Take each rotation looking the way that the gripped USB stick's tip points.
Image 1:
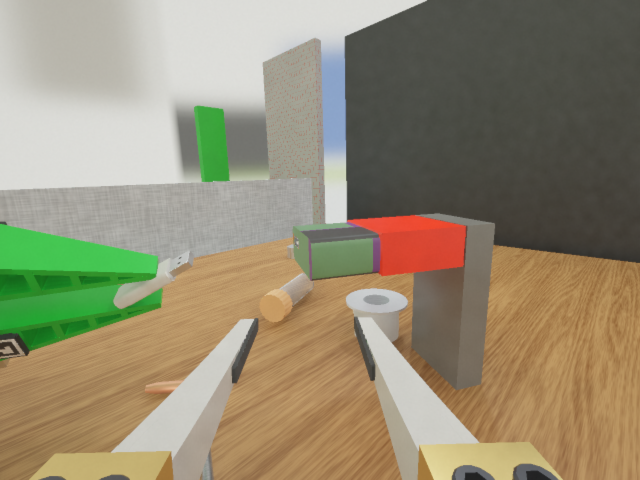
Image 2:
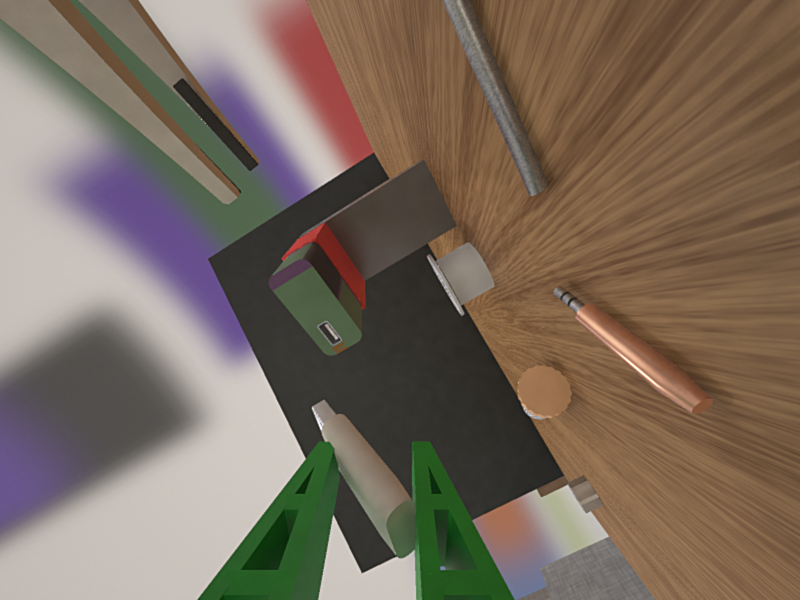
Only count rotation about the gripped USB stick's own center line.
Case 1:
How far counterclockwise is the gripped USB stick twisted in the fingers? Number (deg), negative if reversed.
14

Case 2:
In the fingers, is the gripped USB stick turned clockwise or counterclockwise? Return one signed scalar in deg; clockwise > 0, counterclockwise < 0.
-14
